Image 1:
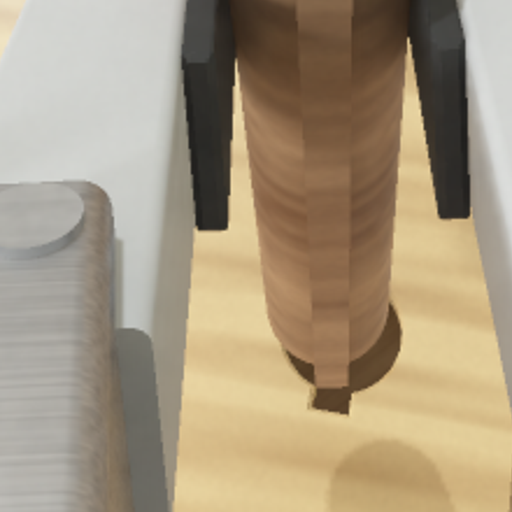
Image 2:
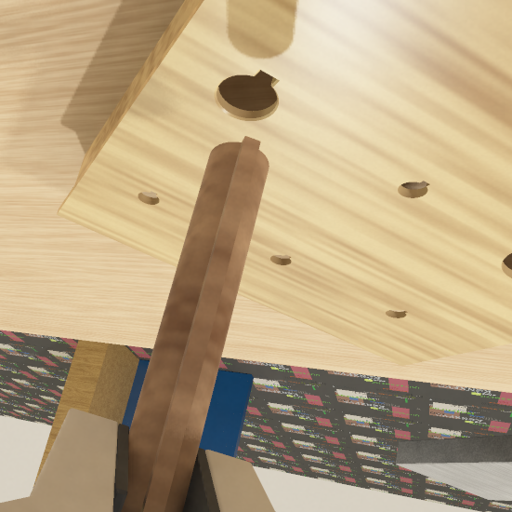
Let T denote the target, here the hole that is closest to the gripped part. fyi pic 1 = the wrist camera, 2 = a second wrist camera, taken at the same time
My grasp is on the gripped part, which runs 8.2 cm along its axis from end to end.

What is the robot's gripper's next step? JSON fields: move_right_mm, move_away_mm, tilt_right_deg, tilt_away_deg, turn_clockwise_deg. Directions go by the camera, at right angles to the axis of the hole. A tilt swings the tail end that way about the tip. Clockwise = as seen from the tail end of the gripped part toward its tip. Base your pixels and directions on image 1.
{"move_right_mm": 1.3, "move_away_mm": 3.0, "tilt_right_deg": -1, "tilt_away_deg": 3, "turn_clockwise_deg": 13}
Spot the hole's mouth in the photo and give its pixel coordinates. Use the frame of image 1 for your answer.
(342, 329)
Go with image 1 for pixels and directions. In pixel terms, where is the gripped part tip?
(327, 301)
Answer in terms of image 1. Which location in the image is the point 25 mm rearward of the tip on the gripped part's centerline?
(324, 207)
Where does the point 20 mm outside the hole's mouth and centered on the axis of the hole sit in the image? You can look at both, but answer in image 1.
(337, 257)
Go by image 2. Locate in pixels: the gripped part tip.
(238, 162)
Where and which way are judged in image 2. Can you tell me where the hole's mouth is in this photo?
(246, 99)
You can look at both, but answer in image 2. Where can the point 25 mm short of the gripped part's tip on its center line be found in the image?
(208, 274)
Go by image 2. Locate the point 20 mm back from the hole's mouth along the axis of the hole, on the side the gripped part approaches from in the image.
(224, 181)
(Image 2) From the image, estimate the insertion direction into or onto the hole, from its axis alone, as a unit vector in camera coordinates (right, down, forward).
[0.26, -0.93, 0.27]
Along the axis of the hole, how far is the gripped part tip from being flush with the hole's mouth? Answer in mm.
17.0 mm
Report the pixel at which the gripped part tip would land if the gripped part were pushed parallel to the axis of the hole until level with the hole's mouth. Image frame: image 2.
(257, 91)
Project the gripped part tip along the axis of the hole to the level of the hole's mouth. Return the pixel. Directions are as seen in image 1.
(332, 360)
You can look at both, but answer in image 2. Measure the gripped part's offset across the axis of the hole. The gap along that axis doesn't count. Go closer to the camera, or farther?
Farther.
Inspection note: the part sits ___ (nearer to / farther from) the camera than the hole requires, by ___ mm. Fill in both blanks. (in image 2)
Nearer to, 2.8 mm
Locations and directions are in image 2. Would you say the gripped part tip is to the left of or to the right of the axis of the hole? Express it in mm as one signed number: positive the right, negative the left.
1.8
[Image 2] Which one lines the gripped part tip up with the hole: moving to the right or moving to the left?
Left
